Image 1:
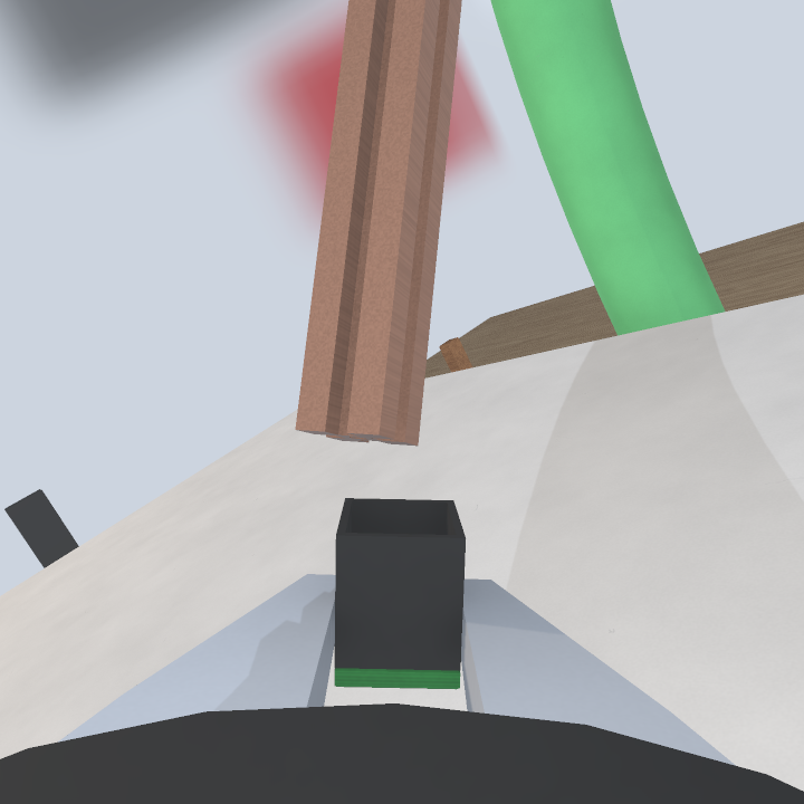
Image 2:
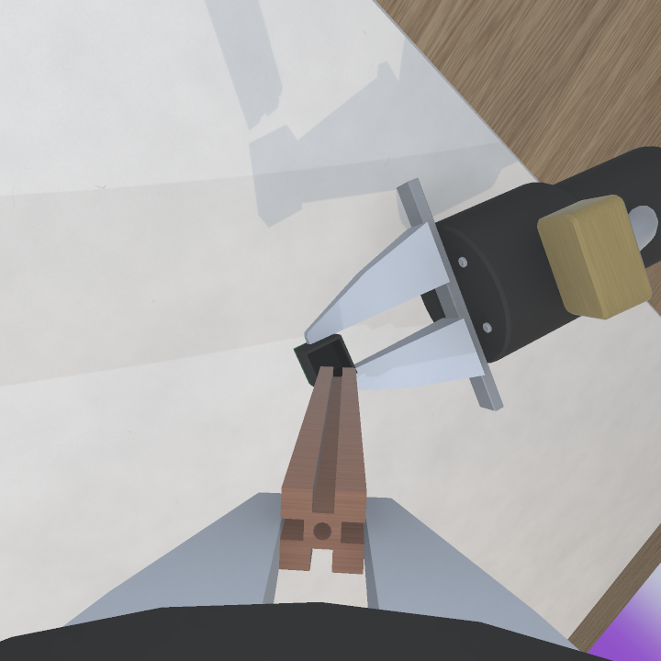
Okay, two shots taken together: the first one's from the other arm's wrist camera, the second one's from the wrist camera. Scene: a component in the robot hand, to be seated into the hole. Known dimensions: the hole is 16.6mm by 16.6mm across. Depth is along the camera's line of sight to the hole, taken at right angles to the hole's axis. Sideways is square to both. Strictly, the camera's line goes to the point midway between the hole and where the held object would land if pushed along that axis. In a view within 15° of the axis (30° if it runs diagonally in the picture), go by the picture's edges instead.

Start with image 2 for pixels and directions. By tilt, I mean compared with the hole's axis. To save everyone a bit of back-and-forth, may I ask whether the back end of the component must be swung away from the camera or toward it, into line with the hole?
Away
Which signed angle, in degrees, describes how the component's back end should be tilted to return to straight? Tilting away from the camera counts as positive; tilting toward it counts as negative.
+14°
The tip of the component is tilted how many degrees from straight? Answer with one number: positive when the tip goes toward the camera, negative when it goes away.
-14°
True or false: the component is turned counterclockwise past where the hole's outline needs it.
False
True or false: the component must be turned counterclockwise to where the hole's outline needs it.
True
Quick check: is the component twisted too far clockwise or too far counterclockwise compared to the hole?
clockwise
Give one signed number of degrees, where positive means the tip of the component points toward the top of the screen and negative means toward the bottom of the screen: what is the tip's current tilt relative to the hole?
9
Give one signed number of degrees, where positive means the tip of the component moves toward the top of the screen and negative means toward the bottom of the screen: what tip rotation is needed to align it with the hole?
-9
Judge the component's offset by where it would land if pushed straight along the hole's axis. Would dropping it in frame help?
No
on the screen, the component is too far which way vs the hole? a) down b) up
a
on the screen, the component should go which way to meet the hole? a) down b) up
b
